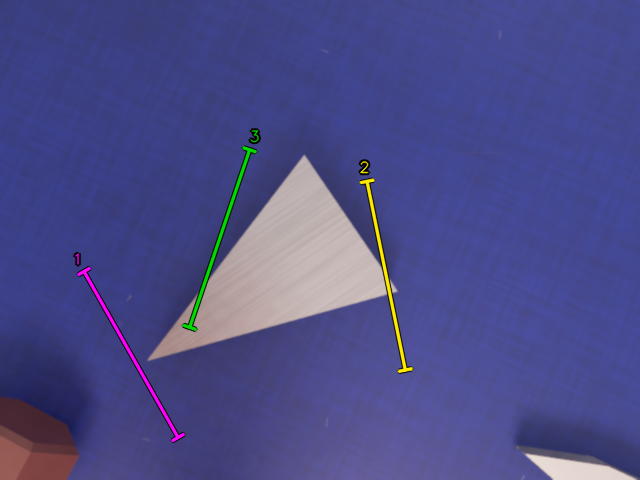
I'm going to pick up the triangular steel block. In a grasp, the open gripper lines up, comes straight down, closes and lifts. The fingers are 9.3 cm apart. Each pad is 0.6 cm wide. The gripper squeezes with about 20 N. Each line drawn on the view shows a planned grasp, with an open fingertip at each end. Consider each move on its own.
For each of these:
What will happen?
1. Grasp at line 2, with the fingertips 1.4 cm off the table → It slips out of the fingers as they lift.
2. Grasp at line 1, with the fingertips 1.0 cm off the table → The fingers miss it, and close on air.
